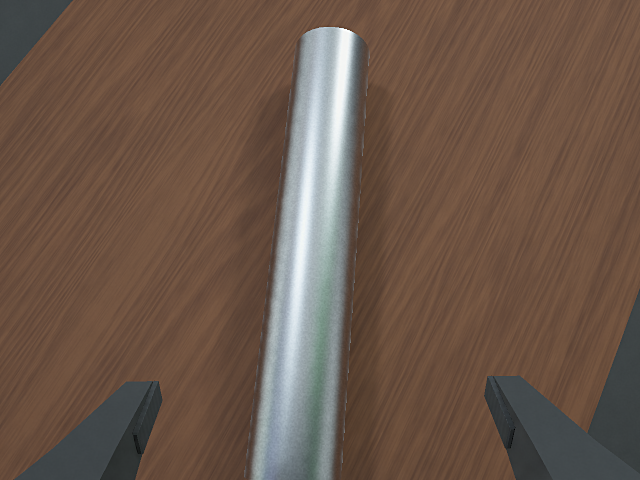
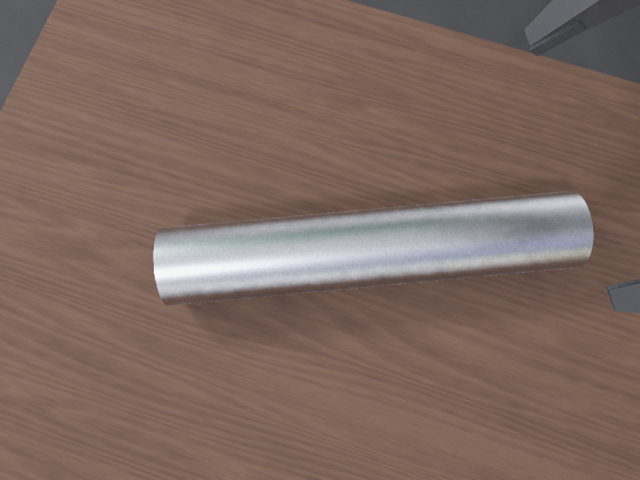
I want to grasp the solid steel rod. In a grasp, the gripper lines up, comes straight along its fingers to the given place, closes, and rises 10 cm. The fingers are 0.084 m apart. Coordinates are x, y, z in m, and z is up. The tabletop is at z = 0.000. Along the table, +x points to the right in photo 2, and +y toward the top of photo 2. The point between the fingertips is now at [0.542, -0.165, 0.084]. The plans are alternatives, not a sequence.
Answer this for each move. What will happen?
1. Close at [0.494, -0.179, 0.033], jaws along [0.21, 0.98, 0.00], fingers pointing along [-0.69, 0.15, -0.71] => It slips out of the fingers as they lift.
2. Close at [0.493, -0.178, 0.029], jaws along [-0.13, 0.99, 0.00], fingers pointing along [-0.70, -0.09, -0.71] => It slips out of the fingers as they lift.
